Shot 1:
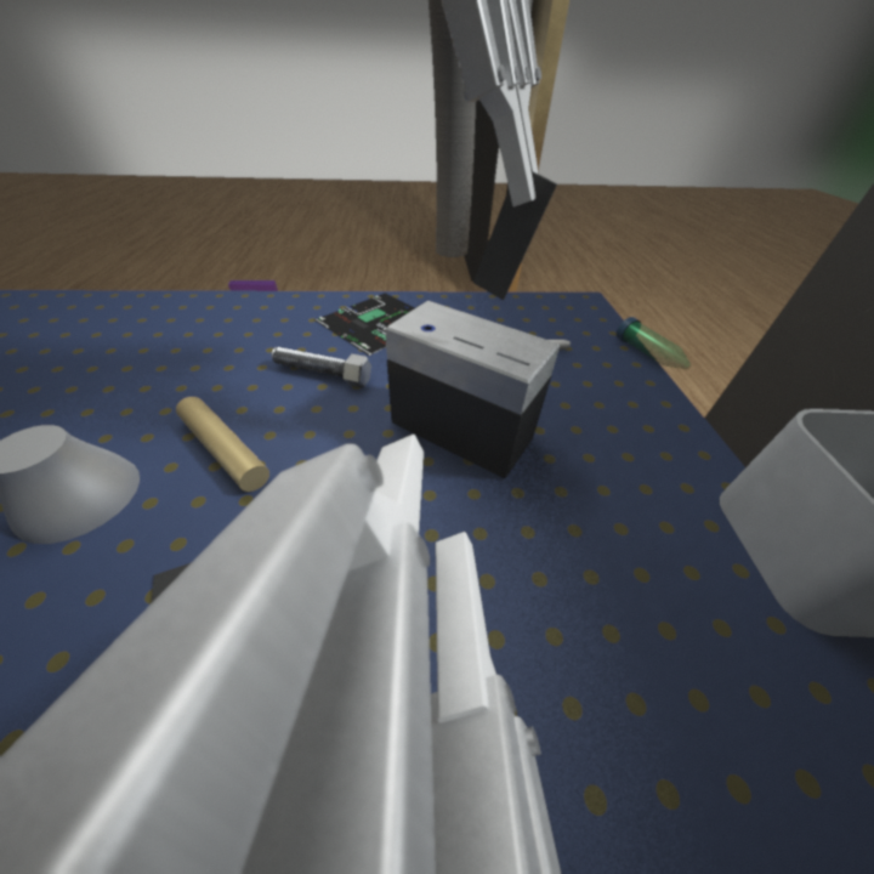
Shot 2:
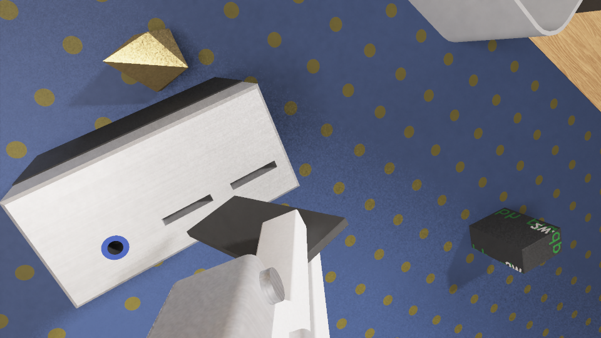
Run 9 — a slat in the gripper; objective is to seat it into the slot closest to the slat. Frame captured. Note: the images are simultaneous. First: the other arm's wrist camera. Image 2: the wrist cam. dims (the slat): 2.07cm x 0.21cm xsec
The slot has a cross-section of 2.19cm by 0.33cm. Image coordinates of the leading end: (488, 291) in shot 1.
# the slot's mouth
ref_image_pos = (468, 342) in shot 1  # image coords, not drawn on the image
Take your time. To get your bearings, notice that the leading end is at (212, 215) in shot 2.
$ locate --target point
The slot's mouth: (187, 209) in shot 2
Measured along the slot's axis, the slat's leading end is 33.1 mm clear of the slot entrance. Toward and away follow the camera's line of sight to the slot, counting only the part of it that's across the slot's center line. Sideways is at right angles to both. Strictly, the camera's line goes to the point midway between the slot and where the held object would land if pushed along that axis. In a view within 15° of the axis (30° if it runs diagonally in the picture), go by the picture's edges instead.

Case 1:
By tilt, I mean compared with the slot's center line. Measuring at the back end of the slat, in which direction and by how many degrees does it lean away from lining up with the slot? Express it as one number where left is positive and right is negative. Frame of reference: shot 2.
-15°
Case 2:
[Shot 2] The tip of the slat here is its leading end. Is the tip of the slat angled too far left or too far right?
Too far left
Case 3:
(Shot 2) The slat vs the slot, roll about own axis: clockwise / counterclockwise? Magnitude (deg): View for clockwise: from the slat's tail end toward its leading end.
Counterclockwise, 4°
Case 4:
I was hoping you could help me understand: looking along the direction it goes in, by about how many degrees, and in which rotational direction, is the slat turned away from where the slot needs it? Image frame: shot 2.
4° counterclockwise
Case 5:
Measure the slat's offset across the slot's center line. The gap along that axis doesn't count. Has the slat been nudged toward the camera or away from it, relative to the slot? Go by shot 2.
Toward it
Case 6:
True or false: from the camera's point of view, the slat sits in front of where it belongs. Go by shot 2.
True
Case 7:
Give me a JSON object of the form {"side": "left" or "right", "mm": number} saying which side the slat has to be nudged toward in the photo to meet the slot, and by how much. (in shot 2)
{"side": "left", "mm": 7}
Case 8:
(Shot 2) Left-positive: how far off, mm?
-7 mm
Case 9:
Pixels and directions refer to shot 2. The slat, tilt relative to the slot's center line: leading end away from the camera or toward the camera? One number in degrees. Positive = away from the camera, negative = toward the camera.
4
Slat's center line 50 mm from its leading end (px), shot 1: (527, 197)
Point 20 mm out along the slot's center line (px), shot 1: (471, 313)
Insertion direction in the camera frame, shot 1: [-0.03, 0.70, 0.71]
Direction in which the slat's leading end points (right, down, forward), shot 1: [-0.28, 0.62, 0.74]
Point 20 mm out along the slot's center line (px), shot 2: (196, 226)
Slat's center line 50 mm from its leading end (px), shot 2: (294, 241)
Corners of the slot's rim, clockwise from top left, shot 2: (161, 219), (210, 193), (213, 200), (165, 225)
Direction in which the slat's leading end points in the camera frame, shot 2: [-0.57, -0.03, 0.82]
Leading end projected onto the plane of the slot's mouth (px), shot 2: (196, 189)
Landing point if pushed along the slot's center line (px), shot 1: (482, 341)
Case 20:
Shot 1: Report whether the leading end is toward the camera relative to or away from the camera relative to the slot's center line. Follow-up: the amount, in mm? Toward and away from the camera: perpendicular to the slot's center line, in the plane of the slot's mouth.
Away, 3 mm
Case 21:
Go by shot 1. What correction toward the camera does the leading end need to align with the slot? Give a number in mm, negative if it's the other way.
3
